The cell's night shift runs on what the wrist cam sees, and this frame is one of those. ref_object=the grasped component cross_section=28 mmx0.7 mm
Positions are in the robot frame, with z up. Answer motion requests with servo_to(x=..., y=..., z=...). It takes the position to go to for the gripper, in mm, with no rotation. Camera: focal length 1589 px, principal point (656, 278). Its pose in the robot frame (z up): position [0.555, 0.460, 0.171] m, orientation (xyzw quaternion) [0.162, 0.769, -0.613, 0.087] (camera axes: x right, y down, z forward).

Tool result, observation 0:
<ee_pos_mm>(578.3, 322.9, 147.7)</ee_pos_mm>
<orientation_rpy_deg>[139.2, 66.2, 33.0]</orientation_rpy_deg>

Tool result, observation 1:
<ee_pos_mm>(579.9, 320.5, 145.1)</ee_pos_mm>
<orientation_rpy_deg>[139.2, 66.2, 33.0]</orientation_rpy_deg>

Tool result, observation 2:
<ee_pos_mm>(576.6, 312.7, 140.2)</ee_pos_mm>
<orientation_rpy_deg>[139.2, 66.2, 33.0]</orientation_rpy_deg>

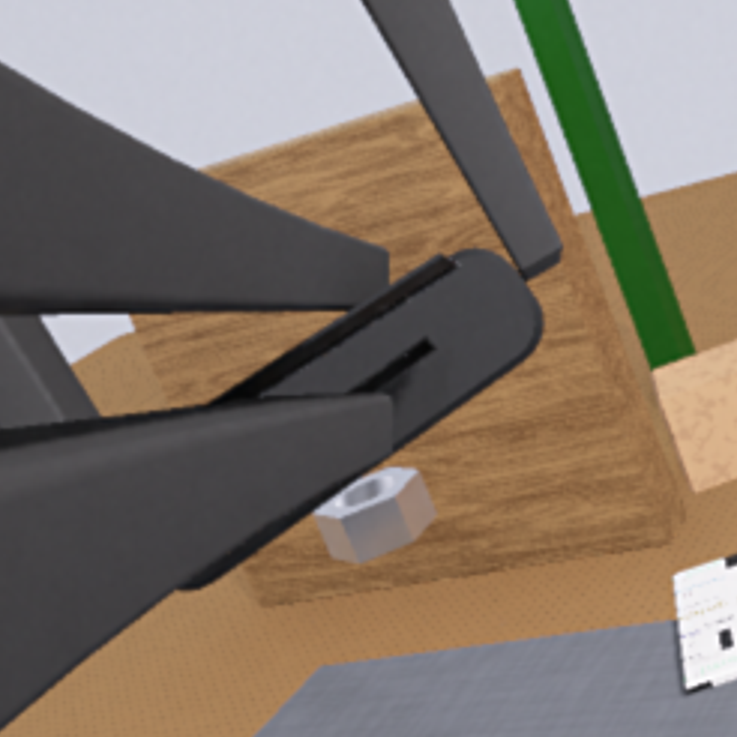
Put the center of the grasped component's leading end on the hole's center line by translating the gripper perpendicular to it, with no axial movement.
servo_to(x=583.6, y=314.3, z=133.5)

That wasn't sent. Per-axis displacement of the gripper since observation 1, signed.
(-3.3, -7.8, -4.9)
